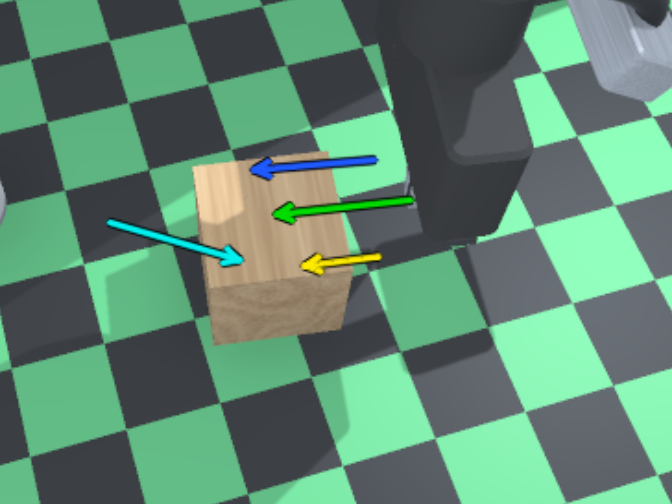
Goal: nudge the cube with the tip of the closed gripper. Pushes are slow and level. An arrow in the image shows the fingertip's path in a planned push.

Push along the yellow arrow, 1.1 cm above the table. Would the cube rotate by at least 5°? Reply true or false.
false
